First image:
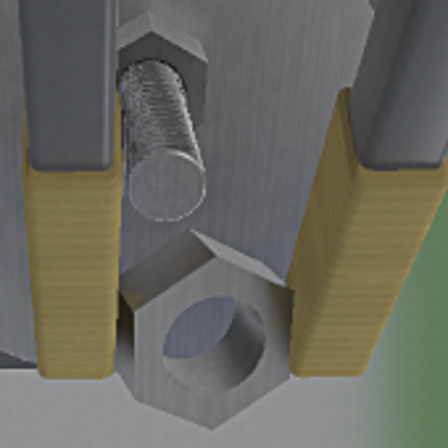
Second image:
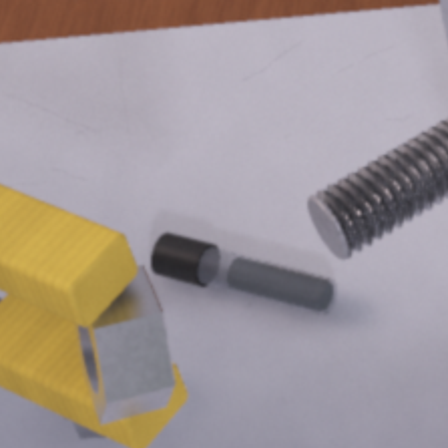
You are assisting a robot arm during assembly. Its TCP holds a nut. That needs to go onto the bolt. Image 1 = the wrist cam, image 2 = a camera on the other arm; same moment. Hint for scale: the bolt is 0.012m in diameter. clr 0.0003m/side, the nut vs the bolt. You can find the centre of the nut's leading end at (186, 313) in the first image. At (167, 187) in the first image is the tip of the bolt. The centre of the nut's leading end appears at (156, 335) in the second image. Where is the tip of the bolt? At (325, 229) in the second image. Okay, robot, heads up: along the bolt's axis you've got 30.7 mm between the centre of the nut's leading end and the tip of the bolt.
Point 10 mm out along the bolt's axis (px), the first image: (173, 221)
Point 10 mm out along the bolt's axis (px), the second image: (270, 261)
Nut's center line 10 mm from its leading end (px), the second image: (89, 352)
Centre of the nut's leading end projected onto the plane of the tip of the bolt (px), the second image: (329, 234)
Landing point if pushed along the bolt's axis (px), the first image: (165, 195)

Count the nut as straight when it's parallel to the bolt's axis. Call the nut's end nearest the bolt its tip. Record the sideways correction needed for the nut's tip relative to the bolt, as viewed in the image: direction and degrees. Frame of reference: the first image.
Right, 14°

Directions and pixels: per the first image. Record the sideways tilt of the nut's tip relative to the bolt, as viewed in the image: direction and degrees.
Left, 14°

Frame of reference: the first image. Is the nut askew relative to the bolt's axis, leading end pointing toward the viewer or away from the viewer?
Away

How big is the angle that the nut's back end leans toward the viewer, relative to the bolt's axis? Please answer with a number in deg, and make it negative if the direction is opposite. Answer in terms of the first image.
8

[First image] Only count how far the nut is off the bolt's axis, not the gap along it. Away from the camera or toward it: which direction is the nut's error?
Away from the camera.

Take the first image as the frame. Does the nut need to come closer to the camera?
Yes.
